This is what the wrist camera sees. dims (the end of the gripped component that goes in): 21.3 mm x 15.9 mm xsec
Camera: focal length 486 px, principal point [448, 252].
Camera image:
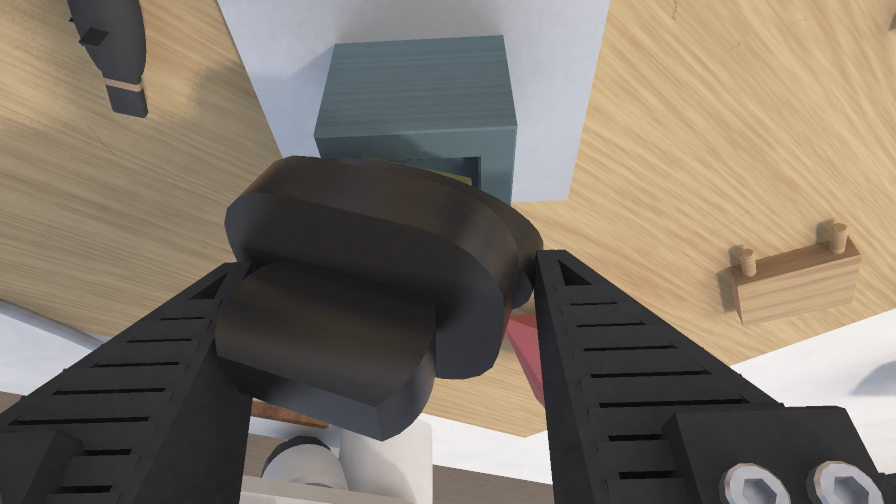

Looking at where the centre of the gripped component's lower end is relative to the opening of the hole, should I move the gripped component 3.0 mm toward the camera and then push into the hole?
Not yet. That move goes the wrong way. Swing the gripped component's back end 20 deg right and 6 deg away from the camera, pivoting on its tip. Turn it 2 deg counterclockwise, as seen from its back end. Move the gripped component 3.0 mm away from the camera. Then guide it straight in.
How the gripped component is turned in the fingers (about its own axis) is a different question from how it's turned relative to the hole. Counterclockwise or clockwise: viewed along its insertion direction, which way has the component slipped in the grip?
It has slipped clockwise in the grip.
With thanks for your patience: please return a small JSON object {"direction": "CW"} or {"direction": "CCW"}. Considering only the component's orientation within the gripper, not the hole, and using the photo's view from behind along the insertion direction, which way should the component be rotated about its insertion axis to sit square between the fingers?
{"direction": "CCW"}
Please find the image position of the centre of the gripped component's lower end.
[419, 198]
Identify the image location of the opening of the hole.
[422, 193]
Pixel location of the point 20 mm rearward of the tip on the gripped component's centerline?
[377, 269]
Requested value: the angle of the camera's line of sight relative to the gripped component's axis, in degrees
44 deg
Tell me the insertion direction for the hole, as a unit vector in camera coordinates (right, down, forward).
[-0.01, -0.80, 0.61]
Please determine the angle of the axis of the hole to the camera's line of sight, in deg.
46 deg
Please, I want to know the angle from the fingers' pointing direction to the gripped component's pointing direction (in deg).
20 deg
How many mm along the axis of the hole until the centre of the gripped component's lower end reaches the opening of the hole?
4.4 mm
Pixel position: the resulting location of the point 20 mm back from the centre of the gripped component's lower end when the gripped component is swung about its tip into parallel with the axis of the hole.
[416, 283]
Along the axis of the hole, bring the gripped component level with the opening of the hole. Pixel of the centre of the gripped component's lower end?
[419, 182]
